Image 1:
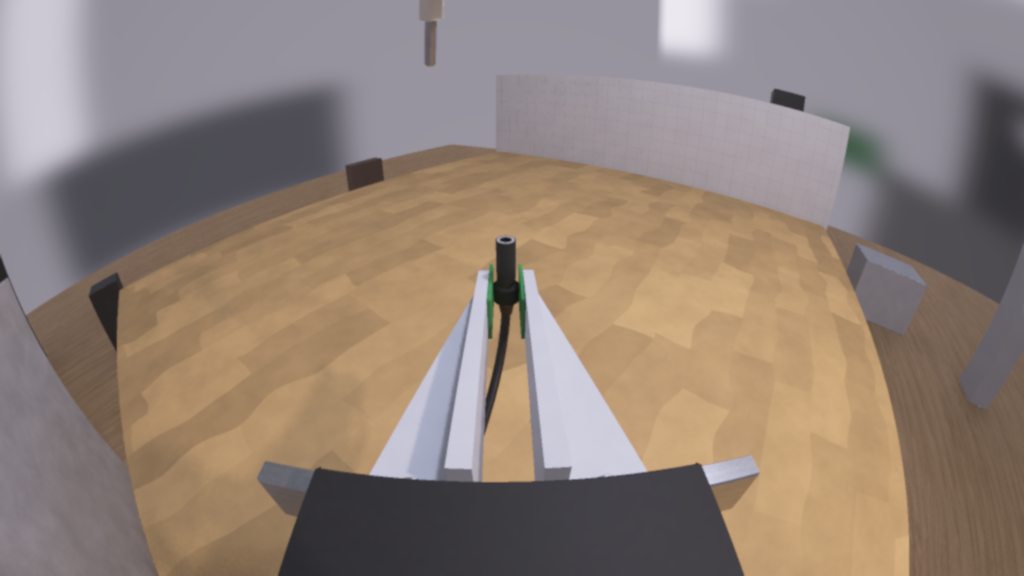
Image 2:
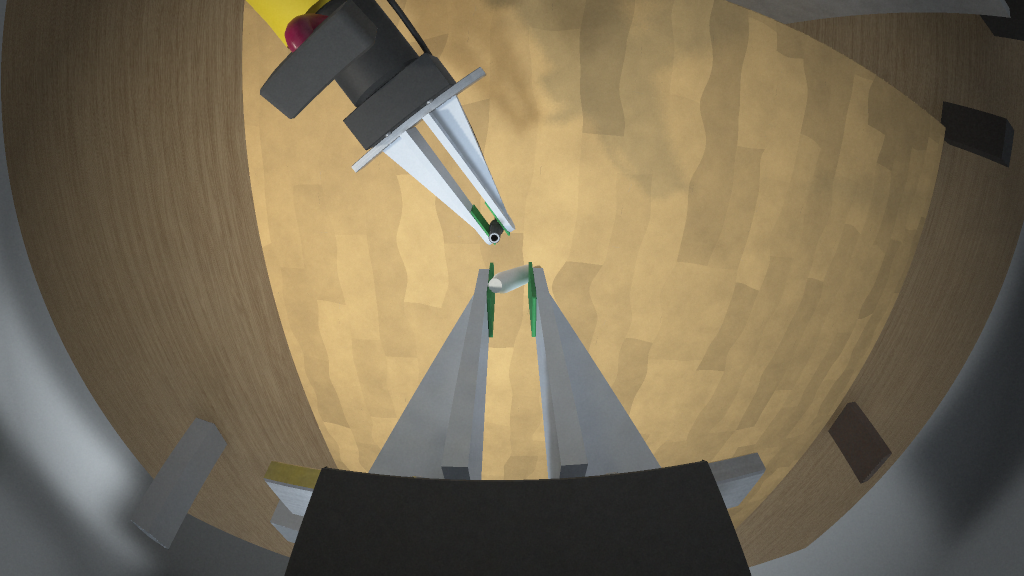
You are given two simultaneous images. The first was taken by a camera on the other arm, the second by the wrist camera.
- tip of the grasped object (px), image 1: (430, 65)
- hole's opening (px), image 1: (505, 239)
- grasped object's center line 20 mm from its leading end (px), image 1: (431, 12)
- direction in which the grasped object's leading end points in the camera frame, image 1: [-0.12, 0.54, 0.83]
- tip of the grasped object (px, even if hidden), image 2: (538, 269)
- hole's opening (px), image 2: (494, 238)
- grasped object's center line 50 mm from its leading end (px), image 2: (499, 283)
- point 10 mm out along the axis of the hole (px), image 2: (493, 243)
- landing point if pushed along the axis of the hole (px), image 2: (534, 228)
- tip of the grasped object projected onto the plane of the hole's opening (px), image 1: (440, 231)

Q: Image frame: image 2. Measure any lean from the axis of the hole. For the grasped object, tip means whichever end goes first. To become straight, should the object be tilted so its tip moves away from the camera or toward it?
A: It should be tilted so its tip moves toward the camera.

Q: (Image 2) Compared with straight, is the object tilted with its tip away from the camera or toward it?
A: It's tilted with its tip away from the camera.

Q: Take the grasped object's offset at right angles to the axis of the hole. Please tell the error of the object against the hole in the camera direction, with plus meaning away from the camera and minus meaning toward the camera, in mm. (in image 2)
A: -8.6 mm

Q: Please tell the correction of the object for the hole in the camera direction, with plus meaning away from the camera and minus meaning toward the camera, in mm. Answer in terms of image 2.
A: +8.6 mm

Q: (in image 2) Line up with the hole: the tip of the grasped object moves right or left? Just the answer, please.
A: left

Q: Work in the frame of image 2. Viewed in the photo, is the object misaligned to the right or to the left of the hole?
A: Right

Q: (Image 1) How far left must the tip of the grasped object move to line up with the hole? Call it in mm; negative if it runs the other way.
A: -25.0

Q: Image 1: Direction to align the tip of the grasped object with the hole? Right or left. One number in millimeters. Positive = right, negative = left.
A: 25.0
